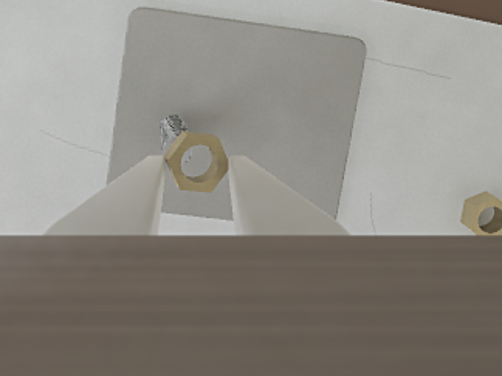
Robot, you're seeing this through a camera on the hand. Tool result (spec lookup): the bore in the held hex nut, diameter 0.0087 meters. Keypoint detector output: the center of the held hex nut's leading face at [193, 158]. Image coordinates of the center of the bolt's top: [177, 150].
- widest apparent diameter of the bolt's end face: 30 px
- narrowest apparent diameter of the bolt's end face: 29 px
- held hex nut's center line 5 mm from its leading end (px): [198, 162]
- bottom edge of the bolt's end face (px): [177, 165]
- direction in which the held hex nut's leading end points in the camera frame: [-0.20, -0.07, 0.98]
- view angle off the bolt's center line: 14°
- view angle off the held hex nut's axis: 15°

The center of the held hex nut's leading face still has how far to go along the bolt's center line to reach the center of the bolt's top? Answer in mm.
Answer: Hard to tell from nearly end-on: probably 0 to 17 mm. A look from the side would help.
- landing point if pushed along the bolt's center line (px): [190, 146]

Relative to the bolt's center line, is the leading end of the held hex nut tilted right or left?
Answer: left

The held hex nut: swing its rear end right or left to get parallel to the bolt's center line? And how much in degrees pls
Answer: left, 7°

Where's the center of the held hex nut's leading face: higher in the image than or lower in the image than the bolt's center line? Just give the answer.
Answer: higher

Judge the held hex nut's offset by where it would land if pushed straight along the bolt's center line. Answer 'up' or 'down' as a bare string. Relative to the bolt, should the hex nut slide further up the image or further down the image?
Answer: down

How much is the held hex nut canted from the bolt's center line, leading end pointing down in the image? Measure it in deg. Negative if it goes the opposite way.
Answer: 5

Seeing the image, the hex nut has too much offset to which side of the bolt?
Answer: The right

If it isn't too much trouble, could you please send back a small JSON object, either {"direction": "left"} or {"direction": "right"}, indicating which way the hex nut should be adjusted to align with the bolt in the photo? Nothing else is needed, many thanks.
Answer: {"direction": "left"}
